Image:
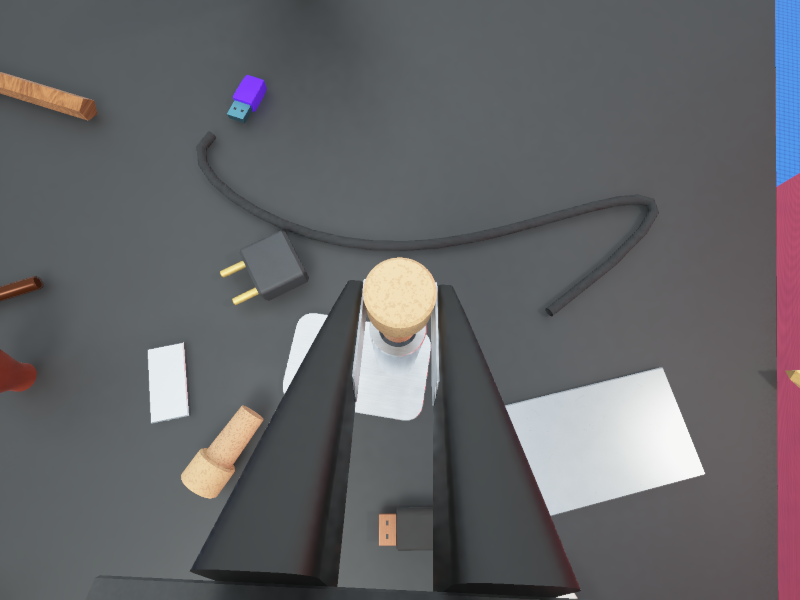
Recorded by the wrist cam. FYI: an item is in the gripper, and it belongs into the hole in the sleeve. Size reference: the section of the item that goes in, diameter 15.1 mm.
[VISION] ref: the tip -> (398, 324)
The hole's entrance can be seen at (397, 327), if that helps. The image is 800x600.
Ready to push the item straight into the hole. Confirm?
Yes. It's lined up and straight, so slide it straight in.
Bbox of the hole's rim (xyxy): [378, 309, 417, 347]
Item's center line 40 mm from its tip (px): (399, 294)
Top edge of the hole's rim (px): (397, 309)
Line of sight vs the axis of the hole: 12°
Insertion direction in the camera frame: [-0.02, 0.28, 0.96]
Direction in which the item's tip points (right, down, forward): [-0.01, 0.28, 0.96]

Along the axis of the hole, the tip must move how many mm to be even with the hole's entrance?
Can't tell exactly when looking along the axis: about 0 to 9 mm. A side view would help.
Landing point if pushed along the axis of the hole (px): (398, 327)
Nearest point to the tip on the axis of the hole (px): (398, 324)
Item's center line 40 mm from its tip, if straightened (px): (400, 294)
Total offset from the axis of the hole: 0.1 mm
